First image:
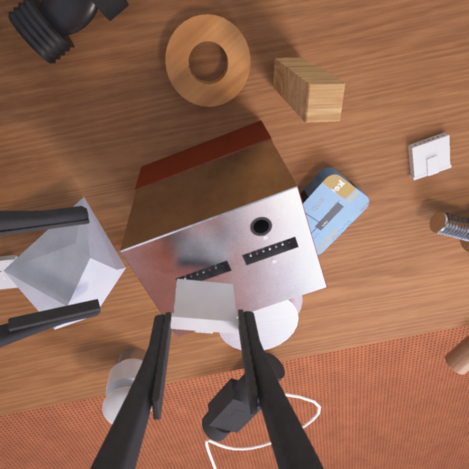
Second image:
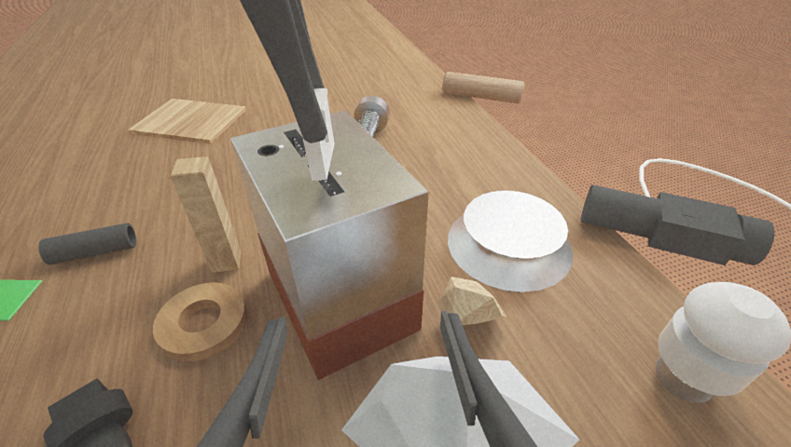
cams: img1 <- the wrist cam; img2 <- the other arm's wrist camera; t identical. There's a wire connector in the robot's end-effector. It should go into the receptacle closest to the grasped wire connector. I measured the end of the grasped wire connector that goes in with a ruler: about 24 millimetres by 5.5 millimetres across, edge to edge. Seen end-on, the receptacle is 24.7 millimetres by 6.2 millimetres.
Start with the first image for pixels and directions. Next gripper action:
Tilt the wire connector's back end 2° further from the camera, pivoting on its leading end. Roll it 30° anticlockwise, as seen from its back end. Then push it straight in.
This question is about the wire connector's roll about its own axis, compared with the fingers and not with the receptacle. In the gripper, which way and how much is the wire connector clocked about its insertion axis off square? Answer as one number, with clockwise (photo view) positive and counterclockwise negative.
9°
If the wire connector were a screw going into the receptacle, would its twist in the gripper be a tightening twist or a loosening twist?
It would be a tightening twist of 9 degrees.
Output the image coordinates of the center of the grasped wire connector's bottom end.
[204, 286]
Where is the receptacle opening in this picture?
[203, 274]
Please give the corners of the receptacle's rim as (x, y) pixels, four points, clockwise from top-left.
[175, 278], [227, 260], [231, 270], [181, 288]
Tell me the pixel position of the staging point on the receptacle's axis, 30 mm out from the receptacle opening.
[206, 323]
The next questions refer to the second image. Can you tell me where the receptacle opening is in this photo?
[325, 178]
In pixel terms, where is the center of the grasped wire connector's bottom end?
[323, 161]
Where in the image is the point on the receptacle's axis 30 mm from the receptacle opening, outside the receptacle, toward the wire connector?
[315, 108]
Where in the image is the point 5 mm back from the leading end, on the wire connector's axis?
[321, 150]
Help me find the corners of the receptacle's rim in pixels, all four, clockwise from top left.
[307, 165], [321, 161], [345, 192], [330, 196]
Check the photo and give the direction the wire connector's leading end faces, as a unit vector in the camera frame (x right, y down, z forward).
[0.03, 0.72, 0.69]
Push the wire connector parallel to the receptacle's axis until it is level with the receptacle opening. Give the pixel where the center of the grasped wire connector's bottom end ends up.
[325, 177]
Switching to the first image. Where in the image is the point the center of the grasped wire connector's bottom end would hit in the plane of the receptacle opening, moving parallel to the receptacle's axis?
[203, 274]
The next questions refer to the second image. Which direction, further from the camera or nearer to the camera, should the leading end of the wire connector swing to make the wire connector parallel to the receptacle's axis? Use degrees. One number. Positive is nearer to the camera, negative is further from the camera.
1
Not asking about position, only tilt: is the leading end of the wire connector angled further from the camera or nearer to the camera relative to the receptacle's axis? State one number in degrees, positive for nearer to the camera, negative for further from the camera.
-1
